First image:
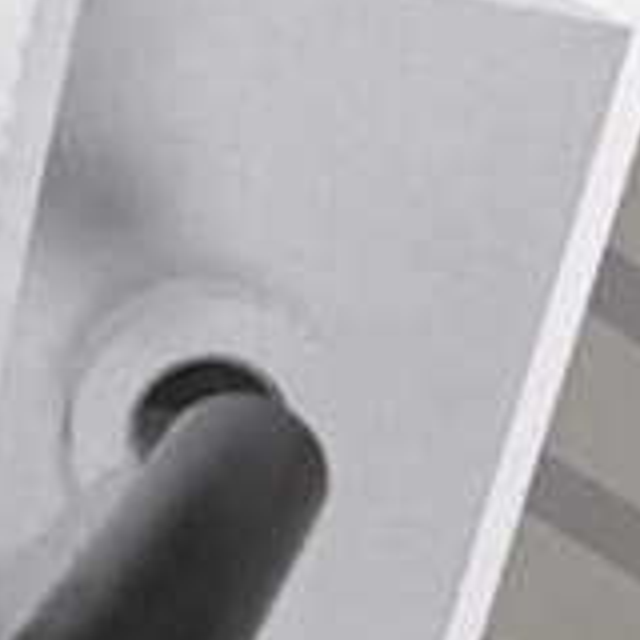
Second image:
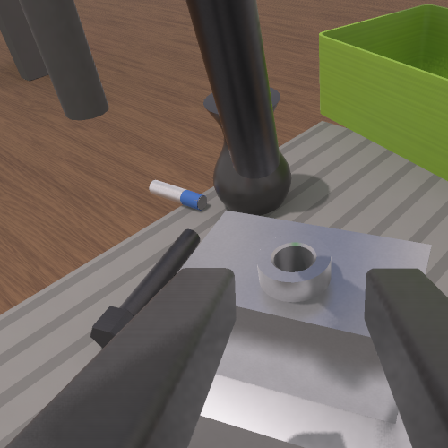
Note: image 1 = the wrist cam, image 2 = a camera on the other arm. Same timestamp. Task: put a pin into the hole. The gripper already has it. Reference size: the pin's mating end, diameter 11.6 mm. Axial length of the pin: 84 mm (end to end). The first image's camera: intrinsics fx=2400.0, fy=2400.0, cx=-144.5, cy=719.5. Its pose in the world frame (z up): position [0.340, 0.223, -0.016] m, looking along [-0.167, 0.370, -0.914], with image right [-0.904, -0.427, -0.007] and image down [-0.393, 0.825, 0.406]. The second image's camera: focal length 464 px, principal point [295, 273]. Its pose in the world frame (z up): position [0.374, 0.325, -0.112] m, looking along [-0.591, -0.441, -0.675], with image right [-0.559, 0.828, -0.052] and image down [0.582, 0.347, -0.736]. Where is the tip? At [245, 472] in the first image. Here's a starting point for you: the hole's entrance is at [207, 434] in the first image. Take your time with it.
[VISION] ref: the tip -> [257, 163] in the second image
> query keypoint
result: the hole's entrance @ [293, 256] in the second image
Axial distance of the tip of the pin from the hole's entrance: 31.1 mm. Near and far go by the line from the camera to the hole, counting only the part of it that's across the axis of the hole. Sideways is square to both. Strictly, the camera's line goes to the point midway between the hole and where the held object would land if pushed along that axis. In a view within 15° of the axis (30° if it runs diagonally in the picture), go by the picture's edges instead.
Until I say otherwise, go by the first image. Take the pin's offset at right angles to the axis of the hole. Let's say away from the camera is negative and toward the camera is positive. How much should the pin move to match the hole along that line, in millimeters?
-7.1 mm
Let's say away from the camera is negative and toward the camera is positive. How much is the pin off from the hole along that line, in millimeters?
+7.1 mm
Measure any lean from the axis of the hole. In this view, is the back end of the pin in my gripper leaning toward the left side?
Yes
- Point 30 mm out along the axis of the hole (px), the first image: [263, 565]
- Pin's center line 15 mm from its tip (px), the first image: [196, 549]
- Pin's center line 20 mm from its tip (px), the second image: [243, 98]
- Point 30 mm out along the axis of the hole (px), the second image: [286, 164]
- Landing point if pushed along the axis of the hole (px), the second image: [268, 259]
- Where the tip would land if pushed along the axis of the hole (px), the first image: [189, 348]
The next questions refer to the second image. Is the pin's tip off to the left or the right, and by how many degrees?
The right, 3°
